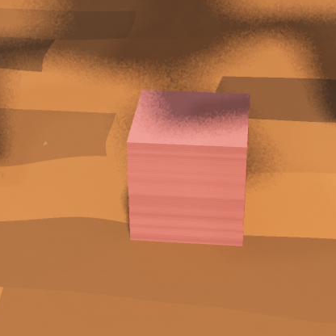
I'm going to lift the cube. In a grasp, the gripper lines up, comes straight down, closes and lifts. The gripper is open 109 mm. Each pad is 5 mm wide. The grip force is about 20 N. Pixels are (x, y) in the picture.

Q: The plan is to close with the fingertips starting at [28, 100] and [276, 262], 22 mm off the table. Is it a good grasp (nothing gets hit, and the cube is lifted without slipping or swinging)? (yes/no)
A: no
